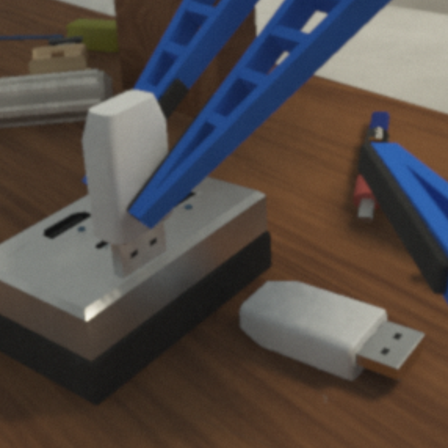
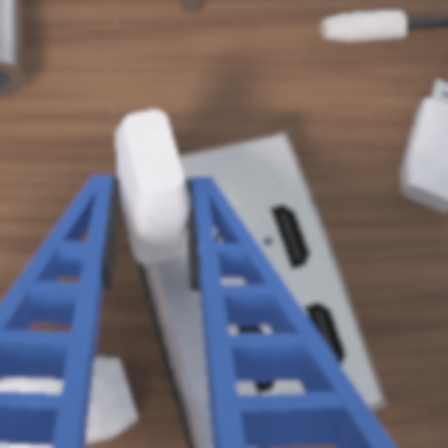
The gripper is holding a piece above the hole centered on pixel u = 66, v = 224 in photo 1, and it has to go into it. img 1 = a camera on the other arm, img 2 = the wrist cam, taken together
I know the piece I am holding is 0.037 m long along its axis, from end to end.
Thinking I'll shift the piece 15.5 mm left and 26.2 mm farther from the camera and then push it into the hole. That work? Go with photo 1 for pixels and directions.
Yes. It's already straight, so go ahead.
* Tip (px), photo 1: [137, 262]
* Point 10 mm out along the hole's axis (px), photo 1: [61, 187]
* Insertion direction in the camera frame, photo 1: [0.11, 0.94, 0.32]
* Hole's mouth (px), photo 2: [291, 235]
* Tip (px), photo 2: [148, 235]
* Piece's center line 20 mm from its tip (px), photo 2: [150, 195]
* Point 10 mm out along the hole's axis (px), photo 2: [301, 217]
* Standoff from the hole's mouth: 2.7 mm
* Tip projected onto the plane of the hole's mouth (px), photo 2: [148, 239]
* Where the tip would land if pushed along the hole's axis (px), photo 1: [139, 272]

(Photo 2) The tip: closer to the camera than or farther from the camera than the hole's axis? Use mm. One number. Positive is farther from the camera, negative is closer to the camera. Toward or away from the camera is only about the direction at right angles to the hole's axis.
-10.8

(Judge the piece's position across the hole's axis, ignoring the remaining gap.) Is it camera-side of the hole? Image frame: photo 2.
Yes.
